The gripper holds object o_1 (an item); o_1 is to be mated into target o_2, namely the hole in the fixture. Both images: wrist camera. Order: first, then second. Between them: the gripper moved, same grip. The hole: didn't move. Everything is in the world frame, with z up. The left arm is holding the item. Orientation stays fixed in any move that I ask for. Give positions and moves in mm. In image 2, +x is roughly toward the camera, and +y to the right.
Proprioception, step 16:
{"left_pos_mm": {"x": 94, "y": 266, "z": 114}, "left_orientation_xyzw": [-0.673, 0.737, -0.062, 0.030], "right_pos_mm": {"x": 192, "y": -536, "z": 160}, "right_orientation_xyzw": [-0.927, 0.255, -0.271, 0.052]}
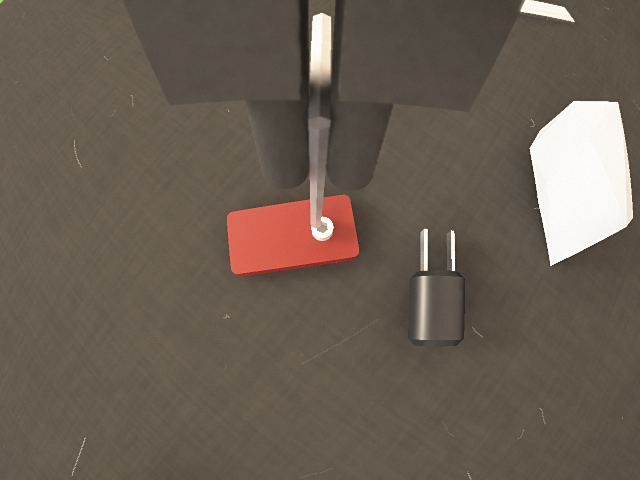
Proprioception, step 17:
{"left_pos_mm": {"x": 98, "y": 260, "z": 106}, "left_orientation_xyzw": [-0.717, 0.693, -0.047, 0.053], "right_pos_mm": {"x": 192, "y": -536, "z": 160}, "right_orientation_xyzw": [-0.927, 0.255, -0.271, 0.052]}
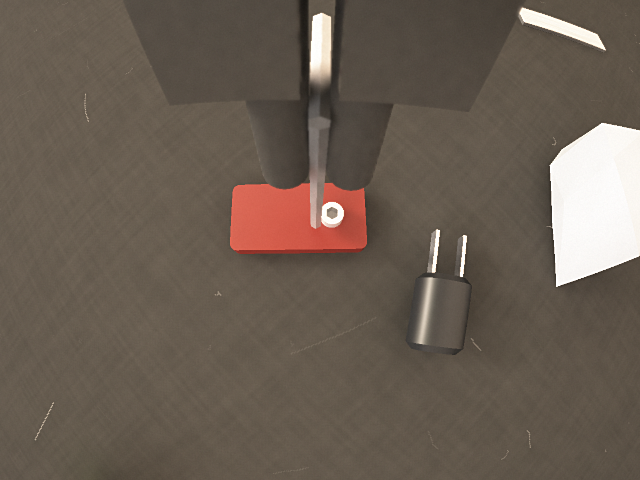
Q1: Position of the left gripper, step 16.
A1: {"x": 94, "y": 266, "z": 114}

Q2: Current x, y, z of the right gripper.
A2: {"x": 192, "y": -536, "z": 160}

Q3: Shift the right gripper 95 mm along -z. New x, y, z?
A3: {"x": 192, "y": -536, "z": 65}
